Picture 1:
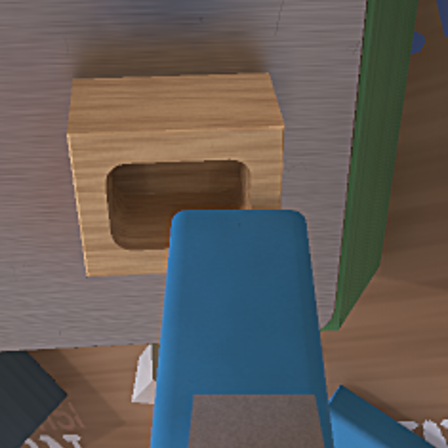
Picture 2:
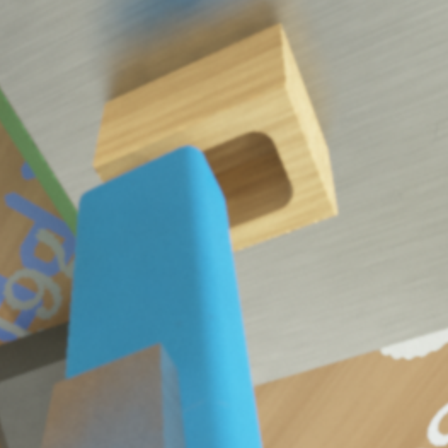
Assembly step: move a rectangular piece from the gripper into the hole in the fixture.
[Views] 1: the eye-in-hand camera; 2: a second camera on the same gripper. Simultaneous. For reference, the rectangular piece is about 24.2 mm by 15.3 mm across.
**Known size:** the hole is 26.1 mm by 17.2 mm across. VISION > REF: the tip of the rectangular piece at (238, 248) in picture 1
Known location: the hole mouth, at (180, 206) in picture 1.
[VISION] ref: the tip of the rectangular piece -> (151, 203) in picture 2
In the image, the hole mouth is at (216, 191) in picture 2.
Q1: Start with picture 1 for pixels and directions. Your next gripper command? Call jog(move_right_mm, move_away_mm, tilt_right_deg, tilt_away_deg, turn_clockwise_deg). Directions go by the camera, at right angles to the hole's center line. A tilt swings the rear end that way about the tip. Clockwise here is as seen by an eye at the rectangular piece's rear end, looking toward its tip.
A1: jog(-9.6, -6.7, 5, 1, 0)
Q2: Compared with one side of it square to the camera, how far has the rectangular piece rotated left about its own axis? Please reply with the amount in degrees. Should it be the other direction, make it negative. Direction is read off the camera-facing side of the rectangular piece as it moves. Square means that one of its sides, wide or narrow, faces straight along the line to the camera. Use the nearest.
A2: -1
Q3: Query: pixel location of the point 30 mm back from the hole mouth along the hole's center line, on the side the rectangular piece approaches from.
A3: (188, 302)
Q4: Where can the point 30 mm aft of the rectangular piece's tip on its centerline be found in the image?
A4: (240, 349)
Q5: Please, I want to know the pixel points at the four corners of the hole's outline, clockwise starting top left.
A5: (102, 164), (252, 158), (250, 245), (112, 251)
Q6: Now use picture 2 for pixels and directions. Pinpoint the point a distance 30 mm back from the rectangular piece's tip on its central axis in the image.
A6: (155, 306)
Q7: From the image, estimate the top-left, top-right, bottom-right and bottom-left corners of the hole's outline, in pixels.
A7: (132, 179), (266, 123), (299, 202), (172, 250)
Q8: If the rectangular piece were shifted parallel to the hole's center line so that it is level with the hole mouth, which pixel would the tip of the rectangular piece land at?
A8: (153, 186)
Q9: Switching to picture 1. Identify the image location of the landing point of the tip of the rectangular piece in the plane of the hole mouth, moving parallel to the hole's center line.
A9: (236, 232)
